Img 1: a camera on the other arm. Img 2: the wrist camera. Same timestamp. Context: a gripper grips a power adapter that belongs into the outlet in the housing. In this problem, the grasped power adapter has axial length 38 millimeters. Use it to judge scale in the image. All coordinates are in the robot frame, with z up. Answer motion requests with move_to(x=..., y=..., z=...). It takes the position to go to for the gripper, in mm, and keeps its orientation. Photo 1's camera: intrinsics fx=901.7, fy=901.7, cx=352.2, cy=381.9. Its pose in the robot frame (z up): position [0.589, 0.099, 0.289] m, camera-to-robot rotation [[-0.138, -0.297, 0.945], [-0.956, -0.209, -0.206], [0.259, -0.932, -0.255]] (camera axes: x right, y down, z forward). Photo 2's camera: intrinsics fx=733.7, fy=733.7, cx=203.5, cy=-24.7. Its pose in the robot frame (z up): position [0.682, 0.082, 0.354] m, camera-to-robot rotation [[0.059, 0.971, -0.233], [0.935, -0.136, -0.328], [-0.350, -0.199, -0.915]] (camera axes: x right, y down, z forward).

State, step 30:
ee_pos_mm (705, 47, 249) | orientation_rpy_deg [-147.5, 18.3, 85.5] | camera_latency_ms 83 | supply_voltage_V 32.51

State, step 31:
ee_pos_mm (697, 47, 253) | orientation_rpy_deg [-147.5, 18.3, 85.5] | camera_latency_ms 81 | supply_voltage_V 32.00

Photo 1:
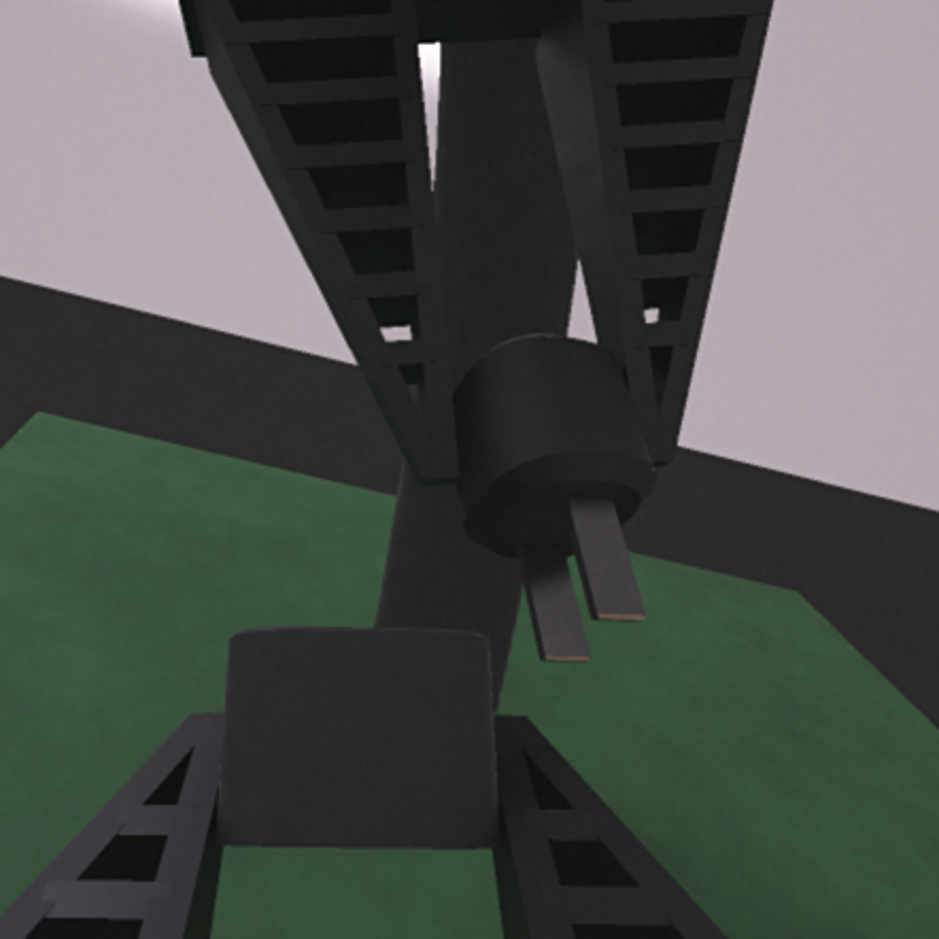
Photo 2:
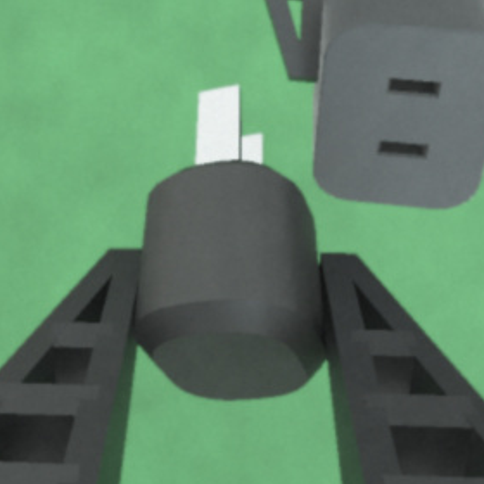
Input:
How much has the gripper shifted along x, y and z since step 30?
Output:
(-8, 0, 4)
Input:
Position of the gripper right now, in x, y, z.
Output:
(697, 47, 253)
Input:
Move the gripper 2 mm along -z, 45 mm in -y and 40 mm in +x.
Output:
move_to(x=737, y=2, z=251)
